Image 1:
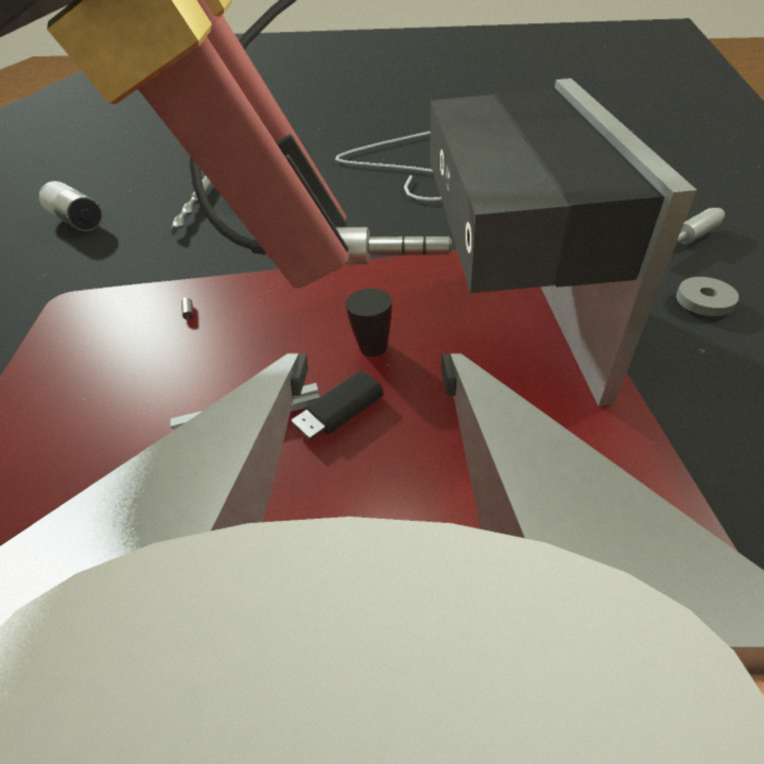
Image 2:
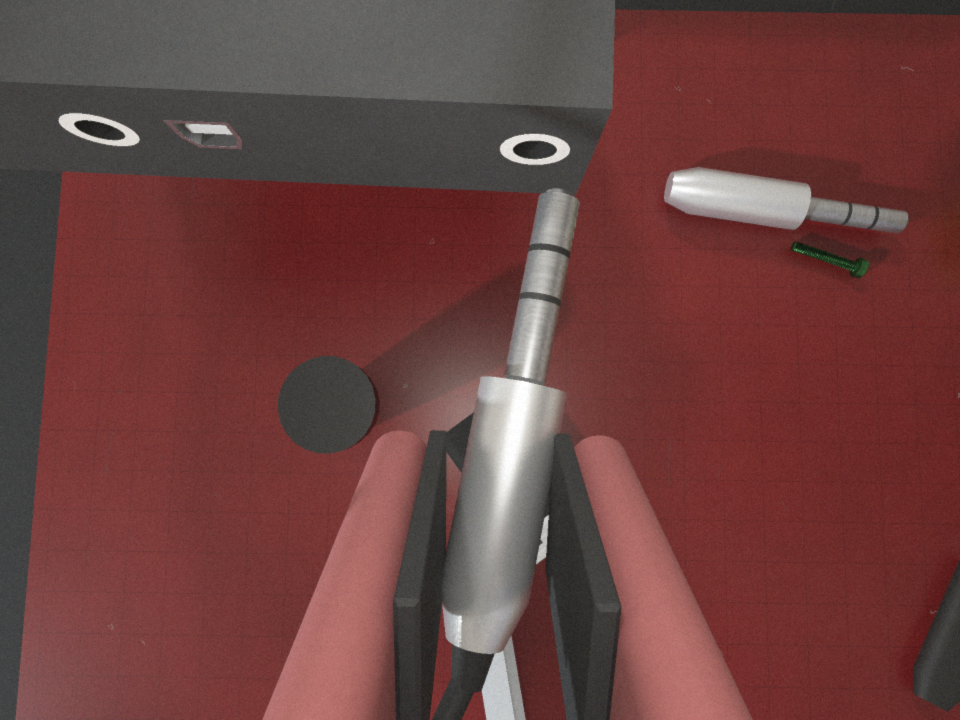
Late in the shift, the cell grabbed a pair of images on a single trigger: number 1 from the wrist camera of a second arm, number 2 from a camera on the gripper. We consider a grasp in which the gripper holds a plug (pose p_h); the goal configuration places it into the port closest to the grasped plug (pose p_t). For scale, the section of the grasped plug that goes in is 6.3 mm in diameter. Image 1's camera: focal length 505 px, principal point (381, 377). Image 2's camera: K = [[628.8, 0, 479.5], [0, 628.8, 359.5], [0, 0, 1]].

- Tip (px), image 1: (451, 245)
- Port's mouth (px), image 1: (468, 237)
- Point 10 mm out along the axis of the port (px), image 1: (441, 240)
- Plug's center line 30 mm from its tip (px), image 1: (368, 246)
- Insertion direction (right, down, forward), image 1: [1.00, -0.09, -0.01]
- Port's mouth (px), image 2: (534, 150)
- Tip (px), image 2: (560, 194)
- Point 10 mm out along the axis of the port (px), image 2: (532, 212)
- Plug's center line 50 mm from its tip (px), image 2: (498, 520)
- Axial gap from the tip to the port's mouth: 6.9 mm
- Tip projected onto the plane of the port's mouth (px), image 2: (561, 151)
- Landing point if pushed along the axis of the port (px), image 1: (470, 243)
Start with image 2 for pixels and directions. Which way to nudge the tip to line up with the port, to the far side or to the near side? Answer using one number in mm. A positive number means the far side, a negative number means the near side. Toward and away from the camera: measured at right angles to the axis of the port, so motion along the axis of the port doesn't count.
-0.5
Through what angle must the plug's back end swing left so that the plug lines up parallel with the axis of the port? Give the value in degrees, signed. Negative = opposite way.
-8.5
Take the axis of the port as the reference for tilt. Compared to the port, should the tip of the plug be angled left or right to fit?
Left.
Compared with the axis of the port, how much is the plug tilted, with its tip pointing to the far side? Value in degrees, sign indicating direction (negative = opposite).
1.3
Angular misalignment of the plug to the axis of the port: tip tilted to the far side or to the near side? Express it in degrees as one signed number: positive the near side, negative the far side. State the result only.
-1.3
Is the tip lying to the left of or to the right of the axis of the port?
Right
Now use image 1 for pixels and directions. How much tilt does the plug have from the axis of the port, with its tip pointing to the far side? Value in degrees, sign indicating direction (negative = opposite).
-7.1
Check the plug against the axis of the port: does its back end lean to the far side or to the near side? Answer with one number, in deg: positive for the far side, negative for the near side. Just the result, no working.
7.1
